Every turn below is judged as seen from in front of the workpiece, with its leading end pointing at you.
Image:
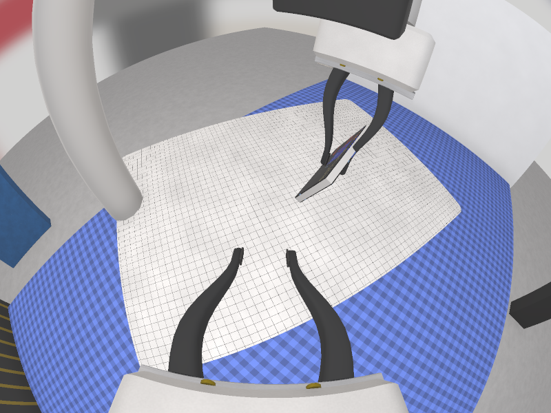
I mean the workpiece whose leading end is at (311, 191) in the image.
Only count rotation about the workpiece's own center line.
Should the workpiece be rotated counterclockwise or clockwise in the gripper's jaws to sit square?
Counterclockwise
